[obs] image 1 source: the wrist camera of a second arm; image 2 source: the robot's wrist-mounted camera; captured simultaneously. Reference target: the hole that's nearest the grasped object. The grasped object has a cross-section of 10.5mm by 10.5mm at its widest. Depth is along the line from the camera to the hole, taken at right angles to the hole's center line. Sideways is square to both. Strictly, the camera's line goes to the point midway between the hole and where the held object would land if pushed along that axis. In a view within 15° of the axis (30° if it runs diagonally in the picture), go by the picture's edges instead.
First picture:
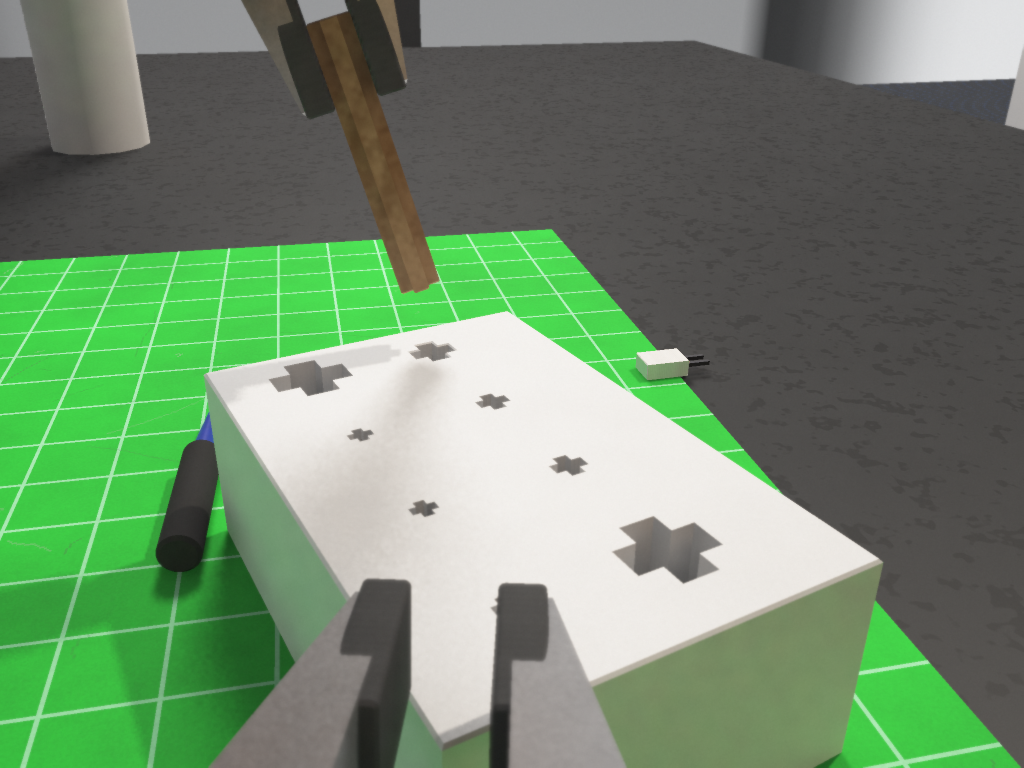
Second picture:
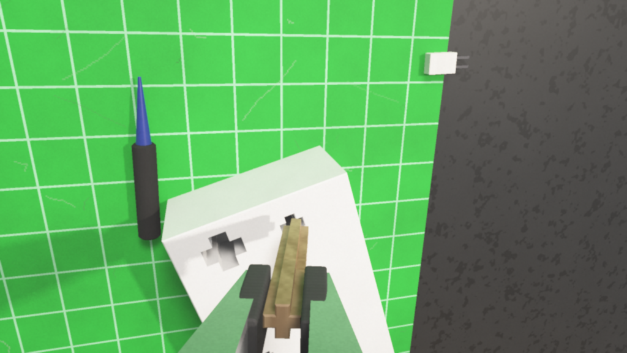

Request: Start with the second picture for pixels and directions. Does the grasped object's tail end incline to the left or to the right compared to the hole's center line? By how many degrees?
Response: left, 12.1°

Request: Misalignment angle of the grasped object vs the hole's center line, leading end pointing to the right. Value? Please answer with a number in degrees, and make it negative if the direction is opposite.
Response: 12.1

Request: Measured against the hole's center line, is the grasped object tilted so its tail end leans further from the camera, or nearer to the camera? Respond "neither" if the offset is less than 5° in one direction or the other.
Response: nearer

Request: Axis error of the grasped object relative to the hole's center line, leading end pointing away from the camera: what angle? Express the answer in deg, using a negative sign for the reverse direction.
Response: 11.7

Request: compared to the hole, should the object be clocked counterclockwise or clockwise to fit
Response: counterclockwise

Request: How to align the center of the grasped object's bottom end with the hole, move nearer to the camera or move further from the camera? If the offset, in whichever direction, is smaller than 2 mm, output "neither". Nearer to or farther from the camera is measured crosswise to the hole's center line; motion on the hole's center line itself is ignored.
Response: further

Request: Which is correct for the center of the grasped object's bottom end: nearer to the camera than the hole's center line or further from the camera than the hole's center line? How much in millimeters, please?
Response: nearer, 6 mm
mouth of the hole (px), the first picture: (432, 350)
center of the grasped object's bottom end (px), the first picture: (420, 286)
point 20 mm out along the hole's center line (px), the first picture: (430, 279)
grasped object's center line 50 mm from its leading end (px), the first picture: (354, 95)
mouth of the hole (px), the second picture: (292, 225)
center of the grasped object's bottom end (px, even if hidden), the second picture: (296, 229)
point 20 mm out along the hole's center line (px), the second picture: (302, 246)
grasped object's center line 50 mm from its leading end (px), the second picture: (287, 288)
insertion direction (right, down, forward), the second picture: [-0.25, -0.33, 0.91]
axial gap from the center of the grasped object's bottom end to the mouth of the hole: 16 mm
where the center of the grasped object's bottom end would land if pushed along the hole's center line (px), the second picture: (288, 214)
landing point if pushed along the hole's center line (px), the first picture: (422, 342)
